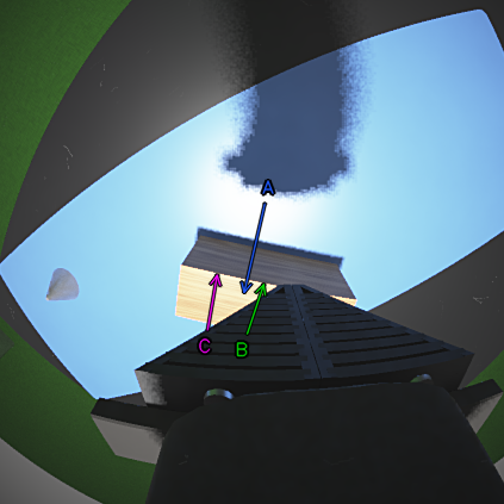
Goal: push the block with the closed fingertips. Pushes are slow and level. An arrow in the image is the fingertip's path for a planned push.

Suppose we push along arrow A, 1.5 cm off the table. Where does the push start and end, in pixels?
From (264, 203) to (244, 292)

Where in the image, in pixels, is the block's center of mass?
(264, 288)

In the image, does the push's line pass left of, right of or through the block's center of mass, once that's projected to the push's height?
Left of it

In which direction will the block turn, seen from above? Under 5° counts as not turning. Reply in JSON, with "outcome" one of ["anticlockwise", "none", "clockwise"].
{"outcome": "anticlockwise"}
